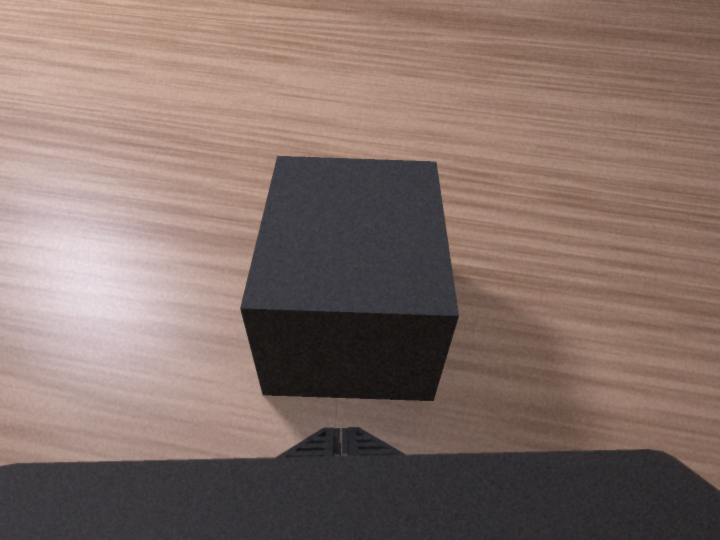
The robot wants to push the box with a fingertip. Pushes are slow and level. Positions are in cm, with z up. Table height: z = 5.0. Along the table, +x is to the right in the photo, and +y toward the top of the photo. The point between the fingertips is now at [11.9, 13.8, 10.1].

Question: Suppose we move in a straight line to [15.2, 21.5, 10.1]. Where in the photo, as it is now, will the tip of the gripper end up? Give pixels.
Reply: [420, 272]

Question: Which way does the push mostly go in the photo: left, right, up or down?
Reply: up

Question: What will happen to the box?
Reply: It slides, and turns counterclockwise by about 25° (seen from above).
